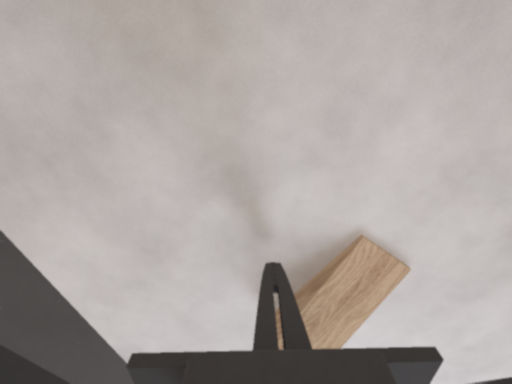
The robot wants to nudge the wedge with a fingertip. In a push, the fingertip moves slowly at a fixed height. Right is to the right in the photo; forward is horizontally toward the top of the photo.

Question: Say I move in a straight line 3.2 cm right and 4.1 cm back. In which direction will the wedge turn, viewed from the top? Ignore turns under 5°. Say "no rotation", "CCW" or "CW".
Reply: no rotation

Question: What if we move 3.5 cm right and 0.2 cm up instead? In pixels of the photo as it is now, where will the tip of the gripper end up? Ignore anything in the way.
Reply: (325, 267)
